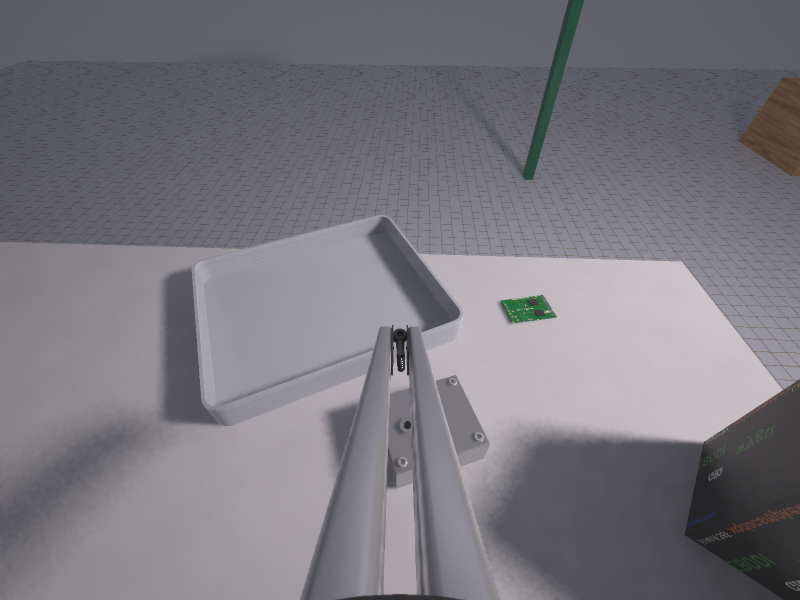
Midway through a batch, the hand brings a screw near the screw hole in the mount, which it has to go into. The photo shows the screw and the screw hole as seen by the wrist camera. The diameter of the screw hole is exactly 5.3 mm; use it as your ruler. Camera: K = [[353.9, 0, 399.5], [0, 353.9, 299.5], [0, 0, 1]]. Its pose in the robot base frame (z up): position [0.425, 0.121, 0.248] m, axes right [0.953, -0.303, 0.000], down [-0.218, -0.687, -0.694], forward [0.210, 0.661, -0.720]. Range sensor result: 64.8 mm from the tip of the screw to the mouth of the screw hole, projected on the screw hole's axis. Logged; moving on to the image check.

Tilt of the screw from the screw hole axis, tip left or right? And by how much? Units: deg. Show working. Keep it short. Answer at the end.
Tip at (401, 368)
30 mm back along its center line: (399, 333)
If it were straight, that would be at (401, 331)
The difference has a component of 1.4 px left
At about 2.26 px/mm, that's 1.4 / 2.26 = 0.6 mm
Its tail end leans asin(0.6 / 30) = 1° that way, so its tip points right
Answer: Right, 1°

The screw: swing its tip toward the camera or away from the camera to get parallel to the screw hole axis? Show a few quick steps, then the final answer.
If it were straight, the screw would be seen about 33° from end-on
It's seen about 30° from end-on
Its tail end leans 33 - 30 = 3° toward the camera, so its tip points away from the camera
Answer: Toward

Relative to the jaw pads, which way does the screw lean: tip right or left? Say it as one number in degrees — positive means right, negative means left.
+1

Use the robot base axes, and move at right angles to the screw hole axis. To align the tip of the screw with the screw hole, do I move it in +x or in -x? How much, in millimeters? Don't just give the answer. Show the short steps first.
Move right ≈ 4.1 mm, along [0.94, -0.33, 0.00]
Move away from the camera ≈ 0.2 mm, along [0.33, 0.94, 0.00]
x: 4.1 × 0.94 + 0.2 × 0.33 = 3.9 mm
Answer: +x, 3.9 mm

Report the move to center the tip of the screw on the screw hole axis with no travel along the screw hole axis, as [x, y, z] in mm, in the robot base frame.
[3.9, -1.2, 0.0]

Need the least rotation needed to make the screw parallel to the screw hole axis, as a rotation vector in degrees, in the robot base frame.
[-2, 2, 0]

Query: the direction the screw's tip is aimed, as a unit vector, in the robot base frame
[0.03, 0.04, -1.00]
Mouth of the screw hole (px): (407, 424)
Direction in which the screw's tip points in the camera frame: [0.02, 0.66, 0.75]
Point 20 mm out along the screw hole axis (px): (407, 410)
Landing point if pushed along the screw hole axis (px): (400, 425)
